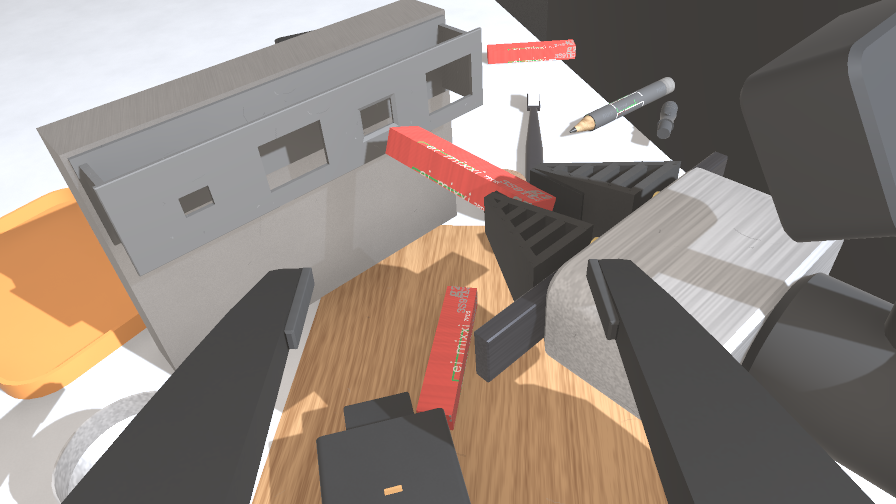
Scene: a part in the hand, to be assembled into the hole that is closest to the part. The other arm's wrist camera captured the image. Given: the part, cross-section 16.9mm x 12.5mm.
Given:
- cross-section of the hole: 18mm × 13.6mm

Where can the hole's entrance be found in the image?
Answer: (378, 117)

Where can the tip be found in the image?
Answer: (401, 139)

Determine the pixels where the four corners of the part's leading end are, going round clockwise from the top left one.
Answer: (389, 127), (417, 125), (412, 150), (384, 153)

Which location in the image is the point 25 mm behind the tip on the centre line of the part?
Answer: (436, 158)

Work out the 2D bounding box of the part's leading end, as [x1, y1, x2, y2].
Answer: [384, 125, 417, 153]

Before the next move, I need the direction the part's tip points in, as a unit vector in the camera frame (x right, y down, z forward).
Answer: [-0.67, -0.45, 0.58]

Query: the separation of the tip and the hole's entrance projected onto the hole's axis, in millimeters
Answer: 15.2

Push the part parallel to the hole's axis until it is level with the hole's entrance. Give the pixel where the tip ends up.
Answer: (381, 128)

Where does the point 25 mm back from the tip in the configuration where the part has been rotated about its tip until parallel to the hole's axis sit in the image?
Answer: (436, 158)

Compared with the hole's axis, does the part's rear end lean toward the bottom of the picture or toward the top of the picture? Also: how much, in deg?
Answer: 0°

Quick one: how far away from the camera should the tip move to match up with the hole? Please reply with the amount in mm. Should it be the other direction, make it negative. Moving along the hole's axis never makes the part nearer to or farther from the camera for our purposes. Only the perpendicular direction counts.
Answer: -4.5

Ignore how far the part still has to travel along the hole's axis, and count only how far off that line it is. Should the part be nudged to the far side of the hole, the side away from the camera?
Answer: No

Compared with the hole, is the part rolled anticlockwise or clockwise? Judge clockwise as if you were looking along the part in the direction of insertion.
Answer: Clockwise

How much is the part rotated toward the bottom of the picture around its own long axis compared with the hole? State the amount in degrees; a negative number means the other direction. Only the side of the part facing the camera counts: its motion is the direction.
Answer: -20

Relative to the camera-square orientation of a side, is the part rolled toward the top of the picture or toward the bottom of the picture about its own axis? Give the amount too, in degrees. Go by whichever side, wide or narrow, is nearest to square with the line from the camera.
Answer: 24° down

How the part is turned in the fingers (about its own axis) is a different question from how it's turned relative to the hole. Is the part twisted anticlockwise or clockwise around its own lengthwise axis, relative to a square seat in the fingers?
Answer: Clockwise

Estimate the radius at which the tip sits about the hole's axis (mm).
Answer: 5.9
